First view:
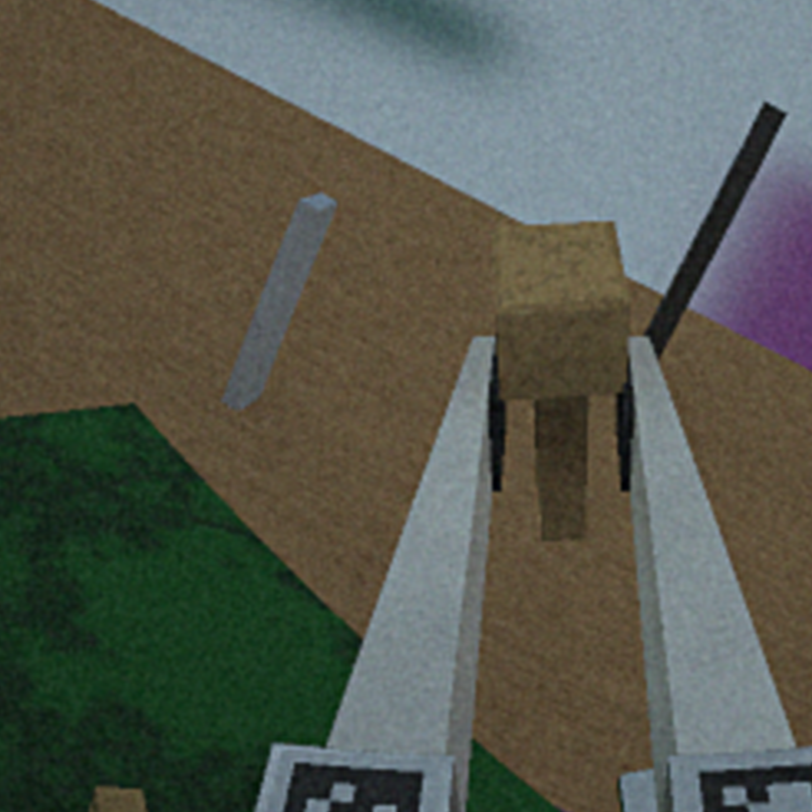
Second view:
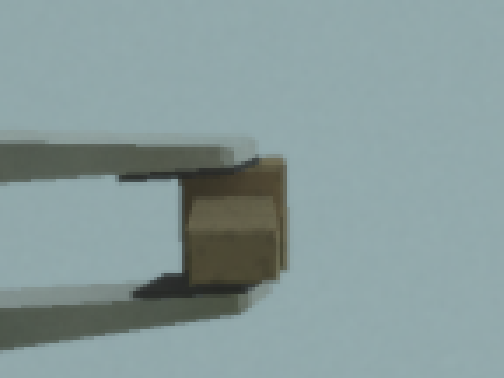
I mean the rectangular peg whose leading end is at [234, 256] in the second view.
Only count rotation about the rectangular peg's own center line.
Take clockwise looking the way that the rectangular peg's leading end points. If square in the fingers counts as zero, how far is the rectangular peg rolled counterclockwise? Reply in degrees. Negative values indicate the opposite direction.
4.5

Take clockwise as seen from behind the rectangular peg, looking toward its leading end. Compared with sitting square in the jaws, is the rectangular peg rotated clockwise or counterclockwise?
counterclockwise
